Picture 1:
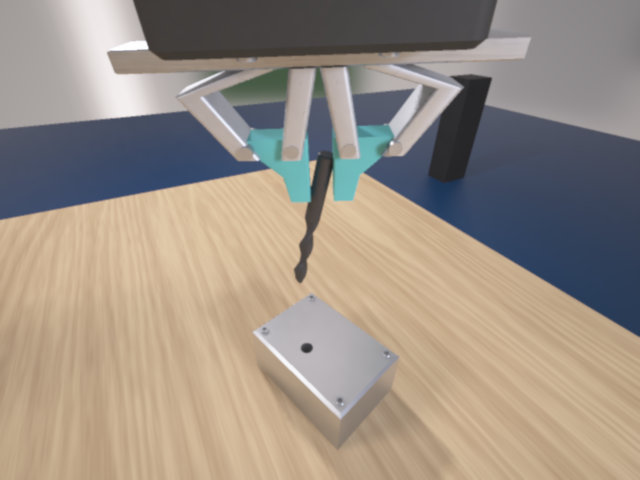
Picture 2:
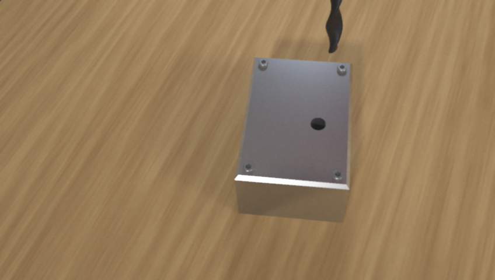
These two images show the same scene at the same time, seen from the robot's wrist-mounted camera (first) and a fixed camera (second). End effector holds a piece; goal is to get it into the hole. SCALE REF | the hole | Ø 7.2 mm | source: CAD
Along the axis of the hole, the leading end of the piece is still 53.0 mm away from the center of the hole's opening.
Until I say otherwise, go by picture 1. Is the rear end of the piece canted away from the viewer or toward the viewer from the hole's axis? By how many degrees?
toward, 7 degrees

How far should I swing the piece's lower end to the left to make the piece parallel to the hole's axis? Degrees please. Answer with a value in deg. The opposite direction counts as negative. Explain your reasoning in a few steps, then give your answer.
Lower end at (298, 278)
50 mm back along its center line: (318, 192)
If it were straight, that would be at (295, 183)
The difference has a component of 22.3 px to the right
At about 2.56 px/mm, that's 22.3 / 2.56 = 8.7 mm
Its rear end leans asin(8.7 / 50) = 10° that way, so its lower end points to the left
=> -10
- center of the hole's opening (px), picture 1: (306, 347)
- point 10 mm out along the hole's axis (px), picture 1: (306, 336)
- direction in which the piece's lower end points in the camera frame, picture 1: [-0.20, 0.74, 0.64]
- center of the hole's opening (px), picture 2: (318, 123)
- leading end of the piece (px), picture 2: (333, 48)
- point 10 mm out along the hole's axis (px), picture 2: (319, 110)
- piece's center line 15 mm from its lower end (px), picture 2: (334, 14)
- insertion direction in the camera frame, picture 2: [0.04, 0.56, 0.83]
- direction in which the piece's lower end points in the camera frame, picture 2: [0.07, 0.72, 0.69]
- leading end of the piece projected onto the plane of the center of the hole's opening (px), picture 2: (323, 128)
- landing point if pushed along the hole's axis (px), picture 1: (300, 347)

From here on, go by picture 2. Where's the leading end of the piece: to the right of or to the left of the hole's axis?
right

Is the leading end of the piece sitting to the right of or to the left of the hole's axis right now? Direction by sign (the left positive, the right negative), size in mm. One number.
-2.7
